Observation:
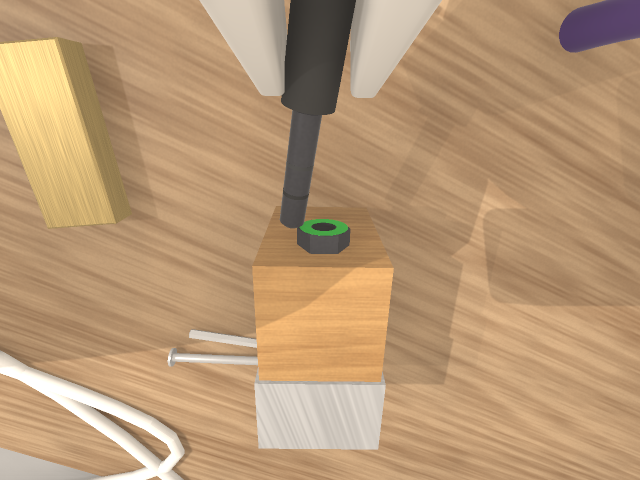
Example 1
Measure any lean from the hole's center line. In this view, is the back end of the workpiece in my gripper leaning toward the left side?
No

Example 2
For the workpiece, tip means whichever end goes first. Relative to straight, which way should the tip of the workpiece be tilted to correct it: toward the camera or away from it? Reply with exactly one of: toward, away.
toward

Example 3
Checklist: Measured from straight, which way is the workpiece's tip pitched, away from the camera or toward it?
The tip is pitched 15° away from the camera.

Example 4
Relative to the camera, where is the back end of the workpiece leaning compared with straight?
Toward the camera

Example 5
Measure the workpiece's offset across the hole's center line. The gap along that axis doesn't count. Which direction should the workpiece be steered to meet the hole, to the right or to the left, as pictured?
It should be steered to the right.

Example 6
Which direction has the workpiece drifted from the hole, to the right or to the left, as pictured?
It has drifted to the left.
